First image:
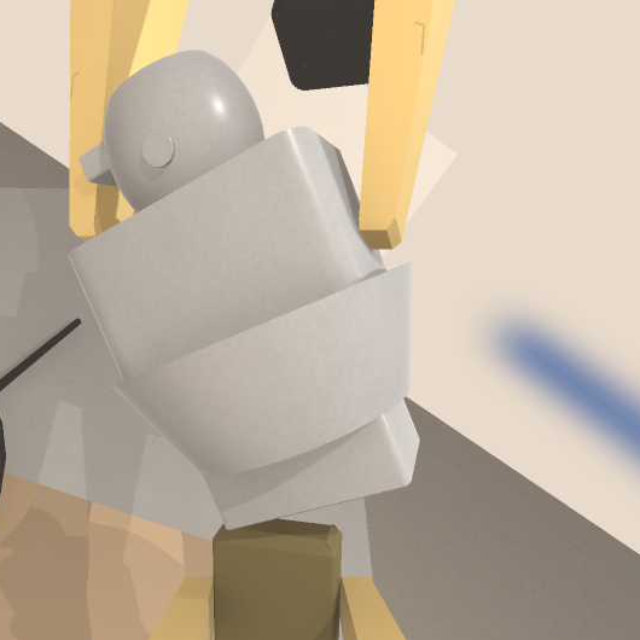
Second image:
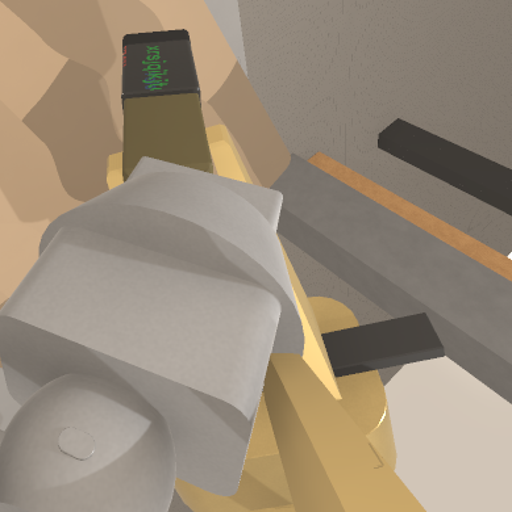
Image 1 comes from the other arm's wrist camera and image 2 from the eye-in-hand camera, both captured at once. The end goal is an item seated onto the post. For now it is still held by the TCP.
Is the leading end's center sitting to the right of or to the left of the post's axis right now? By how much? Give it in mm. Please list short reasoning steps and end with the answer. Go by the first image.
Leading end at (325, 484), post at (278, 525)
Gap along the axis ≈ 9.0 mm
Pushed straight on, it lands at (324, 530)
Its miss has a component of 46.2 px to the right
Scale that way ≈ 5.46 px/mm
Offset = 46.2 / 5.46 = 8.5 mm
Final answer: 8.5 mm right
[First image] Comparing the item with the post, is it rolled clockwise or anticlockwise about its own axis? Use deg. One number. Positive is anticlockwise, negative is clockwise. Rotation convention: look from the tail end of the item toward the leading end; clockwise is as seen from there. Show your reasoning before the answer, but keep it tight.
Across its leading end, its midline runs from (246, 505) to (416, 459)
Matched to the post, that would run from (243, 509) to (417, 456)
So it's rolled about 6° clockwise
Final answer: -6
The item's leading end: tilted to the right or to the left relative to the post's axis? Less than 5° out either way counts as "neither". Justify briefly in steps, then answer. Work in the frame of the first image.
Leading end at (325, 484)
50 mm back along its center line: (215, 220)
If it were straight, that would be at (332, 192)
The difference has a component of 118.0 px to the left
At about 6.0 px/mm, that's 118.0 / 6.0 = 19.7 mm
Its tail end leans asin(19.7 / 50) = 23° that way, so its leading end points to the right
Final answer: Right
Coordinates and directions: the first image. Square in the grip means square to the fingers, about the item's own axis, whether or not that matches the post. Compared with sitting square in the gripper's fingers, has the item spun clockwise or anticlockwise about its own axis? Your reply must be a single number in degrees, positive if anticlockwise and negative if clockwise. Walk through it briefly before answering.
Across its leading end, its midline runs from (246, 505) to (416, 459)
Square in the fingers, that would run from (246, 504) to (416, 460)
So it's rolled about 1° anticlockwise
Final answer: 1
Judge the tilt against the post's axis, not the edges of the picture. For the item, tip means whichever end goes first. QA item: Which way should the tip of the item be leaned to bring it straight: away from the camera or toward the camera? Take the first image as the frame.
The tip should be leaned 4° away from the camera.
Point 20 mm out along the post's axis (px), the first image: (279, 421)
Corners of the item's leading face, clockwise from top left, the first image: (264, 482), (421, 438), (411, 486), (223, 532)
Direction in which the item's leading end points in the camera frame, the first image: [0.38, 0.92, 0.08]
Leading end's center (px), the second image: (206, 205)
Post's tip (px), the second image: (168, 185)
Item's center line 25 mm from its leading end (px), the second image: (170, 282)
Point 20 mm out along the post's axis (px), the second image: (173, 241)
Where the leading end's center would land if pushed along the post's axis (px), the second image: (202, 181)
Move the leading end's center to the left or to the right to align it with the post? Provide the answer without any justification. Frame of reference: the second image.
Left
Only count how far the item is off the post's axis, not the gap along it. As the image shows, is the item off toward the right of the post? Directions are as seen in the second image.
Yes
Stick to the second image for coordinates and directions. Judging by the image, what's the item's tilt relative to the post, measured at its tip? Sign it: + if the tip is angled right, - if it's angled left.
23°
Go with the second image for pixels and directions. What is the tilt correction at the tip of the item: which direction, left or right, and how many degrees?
Left, 23°
